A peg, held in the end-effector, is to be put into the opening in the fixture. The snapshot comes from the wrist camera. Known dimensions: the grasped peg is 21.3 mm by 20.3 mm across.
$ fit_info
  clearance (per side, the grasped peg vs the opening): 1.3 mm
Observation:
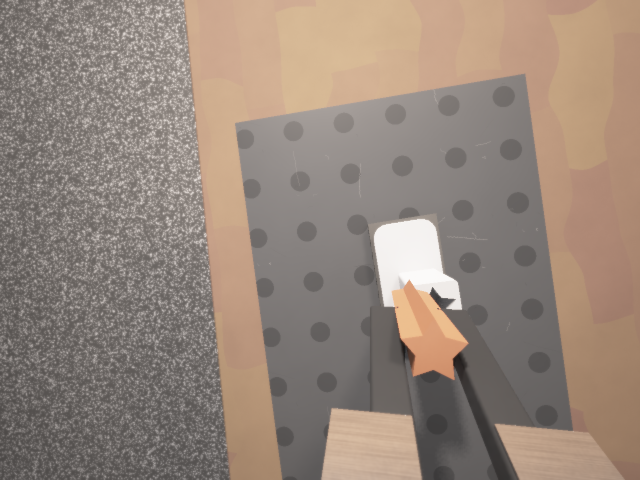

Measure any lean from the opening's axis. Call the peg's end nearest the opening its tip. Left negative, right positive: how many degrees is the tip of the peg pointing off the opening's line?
2°
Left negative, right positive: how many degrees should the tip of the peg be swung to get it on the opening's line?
-2°
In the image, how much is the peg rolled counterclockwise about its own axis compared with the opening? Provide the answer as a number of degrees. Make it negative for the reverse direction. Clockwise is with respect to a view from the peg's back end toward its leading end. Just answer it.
-9
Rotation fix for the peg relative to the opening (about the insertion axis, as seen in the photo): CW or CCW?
CCW
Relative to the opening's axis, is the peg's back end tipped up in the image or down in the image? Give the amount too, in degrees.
0 deg
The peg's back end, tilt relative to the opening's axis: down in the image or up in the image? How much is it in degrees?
0 deg
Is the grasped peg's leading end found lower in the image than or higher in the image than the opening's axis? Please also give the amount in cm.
higher, 0.85 cm
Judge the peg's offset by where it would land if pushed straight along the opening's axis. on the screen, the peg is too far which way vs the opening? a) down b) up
b
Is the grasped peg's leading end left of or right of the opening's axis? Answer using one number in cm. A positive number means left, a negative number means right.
1.77
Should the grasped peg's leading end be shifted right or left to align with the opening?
right
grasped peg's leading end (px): (409, 296)
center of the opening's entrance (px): (435, 308)
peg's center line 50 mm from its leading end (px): (419, 319)
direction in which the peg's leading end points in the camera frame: [0.19, -0.02, 0.98]
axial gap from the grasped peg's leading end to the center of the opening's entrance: 0.96 cm
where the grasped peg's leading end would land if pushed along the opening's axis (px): (407, 293)
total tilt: 2 deg
